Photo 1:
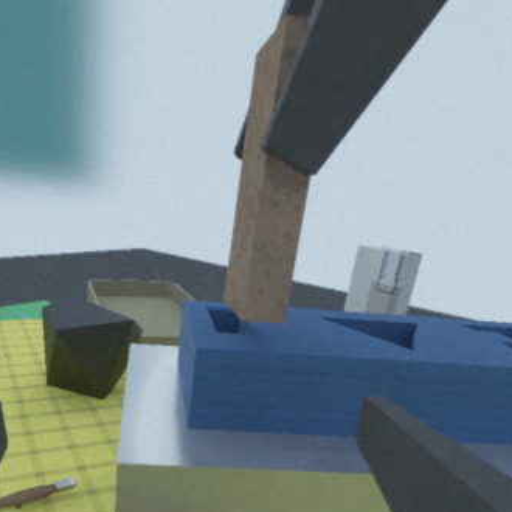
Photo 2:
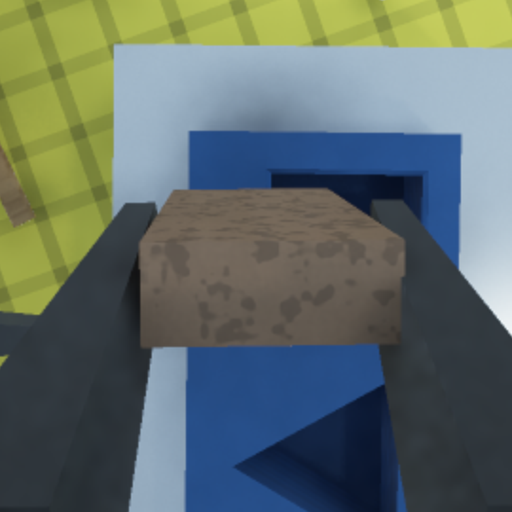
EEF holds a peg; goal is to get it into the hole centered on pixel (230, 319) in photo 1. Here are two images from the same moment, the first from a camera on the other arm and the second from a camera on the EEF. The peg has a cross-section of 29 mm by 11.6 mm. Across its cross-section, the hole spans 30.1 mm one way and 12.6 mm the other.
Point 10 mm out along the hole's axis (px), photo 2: (351, 211)
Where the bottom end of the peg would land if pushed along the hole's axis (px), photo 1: (247, 337)
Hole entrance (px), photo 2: (346, 206)
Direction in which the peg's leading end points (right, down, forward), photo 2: [-0.03, -0.04, 1.00]
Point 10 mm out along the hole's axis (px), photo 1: (234, 289)
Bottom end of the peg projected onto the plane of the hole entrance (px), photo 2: (251, 215)

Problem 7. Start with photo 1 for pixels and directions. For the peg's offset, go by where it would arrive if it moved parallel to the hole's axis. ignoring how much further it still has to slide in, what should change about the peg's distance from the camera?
make it farther

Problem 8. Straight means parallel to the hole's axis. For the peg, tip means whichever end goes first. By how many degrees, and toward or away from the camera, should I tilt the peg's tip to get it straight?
3 degrees, away from the camera.
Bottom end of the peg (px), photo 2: (250, 219)
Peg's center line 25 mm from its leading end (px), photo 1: (264, 222)
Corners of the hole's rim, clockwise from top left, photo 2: (271, 173), (423, 175), (422, 239), (270, 237)

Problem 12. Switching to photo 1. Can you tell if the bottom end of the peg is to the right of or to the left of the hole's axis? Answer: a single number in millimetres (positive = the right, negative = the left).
6.0

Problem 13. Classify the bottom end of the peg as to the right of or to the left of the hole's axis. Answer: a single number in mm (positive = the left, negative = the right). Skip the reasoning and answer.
-6.0
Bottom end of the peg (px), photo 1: (251, 310)
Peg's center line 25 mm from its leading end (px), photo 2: (256, 238)

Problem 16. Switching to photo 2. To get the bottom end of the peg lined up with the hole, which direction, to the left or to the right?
Right

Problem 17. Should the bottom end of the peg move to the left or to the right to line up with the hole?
Right

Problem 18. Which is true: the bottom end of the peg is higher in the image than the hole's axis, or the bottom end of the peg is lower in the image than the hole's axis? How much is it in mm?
1.8 mm lower

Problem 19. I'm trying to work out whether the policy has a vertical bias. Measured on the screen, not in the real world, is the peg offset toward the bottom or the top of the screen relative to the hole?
Bottom

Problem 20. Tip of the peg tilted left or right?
Left

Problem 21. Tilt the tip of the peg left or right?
Right
